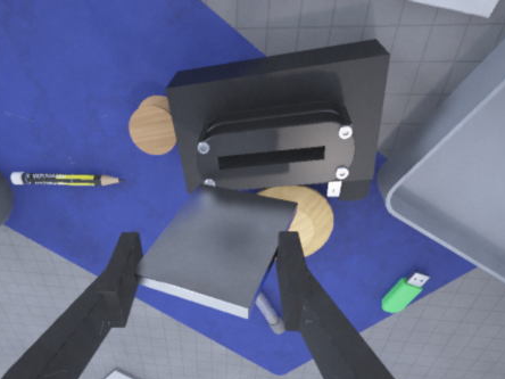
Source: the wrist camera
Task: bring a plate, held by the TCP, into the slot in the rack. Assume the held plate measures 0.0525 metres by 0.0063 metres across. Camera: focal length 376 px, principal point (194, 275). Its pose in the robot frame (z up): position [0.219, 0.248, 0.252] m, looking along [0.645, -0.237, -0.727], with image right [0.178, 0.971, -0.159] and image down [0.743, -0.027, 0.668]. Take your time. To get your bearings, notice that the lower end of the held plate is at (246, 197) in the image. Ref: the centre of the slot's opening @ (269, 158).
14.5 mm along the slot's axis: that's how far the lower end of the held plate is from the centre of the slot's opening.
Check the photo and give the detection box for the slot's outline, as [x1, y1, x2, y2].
[217, 145, 325, 169]
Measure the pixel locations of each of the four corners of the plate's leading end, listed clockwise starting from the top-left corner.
(200, 182), (298, 202), (296, 212), (201, 192)
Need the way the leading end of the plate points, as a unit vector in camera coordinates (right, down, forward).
[0.43, -0.69, 0.58]
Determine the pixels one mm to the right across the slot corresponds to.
2.0
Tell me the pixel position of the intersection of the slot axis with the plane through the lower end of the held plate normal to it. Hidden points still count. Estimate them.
(269, 171)
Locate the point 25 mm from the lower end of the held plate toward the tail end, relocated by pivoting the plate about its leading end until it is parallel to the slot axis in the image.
(243, 224)
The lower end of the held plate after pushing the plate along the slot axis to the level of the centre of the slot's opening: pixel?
(248, 183)
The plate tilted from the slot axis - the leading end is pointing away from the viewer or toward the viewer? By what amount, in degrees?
6.2 degrees toward
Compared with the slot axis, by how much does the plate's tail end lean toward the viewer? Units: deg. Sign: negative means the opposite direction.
-6.2
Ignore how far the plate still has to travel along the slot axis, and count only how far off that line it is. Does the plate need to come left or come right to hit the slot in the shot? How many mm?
Right, 10.3 mm
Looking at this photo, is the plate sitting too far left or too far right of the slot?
It's sitting too far left.
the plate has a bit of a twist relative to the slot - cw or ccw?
cw
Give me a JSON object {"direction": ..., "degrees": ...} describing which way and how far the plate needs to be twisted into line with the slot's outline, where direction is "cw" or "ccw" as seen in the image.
{"direction": "ccw", "degrees": 6.9}
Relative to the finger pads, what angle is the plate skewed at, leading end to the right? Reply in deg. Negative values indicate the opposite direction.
21.5
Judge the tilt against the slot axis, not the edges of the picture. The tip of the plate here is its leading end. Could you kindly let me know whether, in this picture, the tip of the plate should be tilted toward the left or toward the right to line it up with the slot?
The tip should be tilted toward the left.
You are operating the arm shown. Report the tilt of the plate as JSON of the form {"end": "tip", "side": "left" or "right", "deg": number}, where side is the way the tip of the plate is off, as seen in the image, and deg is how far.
{"end": "tip", "side": "right", "deg": 16.9}
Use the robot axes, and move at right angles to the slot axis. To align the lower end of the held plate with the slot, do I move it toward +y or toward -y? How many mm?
12.1 mm +y
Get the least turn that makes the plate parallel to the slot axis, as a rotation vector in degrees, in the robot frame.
[-18, -4, 0]
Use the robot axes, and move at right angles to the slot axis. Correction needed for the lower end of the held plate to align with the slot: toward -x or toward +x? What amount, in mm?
13.2 mm -x
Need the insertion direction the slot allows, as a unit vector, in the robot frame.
[0.00, 0.00, -1.00]
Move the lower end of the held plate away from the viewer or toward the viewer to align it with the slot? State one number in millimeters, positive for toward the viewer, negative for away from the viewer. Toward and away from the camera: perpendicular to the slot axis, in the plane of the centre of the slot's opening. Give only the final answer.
14.7
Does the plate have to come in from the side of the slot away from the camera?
Yes
